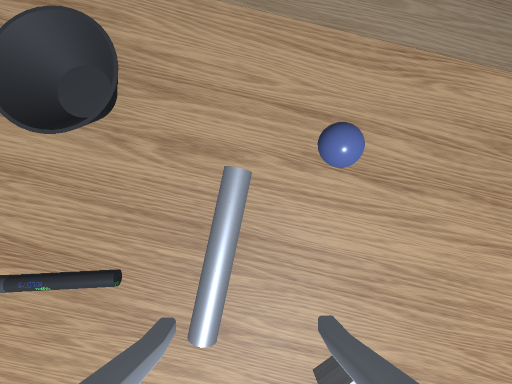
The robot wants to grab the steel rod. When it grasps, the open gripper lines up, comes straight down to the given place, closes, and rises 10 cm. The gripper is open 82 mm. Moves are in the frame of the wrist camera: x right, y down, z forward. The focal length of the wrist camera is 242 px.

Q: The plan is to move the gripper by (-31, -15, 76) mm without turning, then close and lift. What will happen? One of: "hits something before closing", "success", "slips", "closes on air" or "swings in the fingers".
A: closes on air

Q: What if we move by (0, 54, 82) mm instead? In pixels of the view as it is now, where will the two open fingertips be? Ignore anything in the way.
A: (205, 336) and (295, 334)

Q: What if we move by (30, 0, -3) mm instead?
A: (228, 329) and (372, 327)

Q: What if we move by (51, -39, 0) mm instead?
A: (264, 258) and (404, 257)

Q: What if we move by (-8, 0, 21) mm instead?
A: (173, 309) and (297, 307)
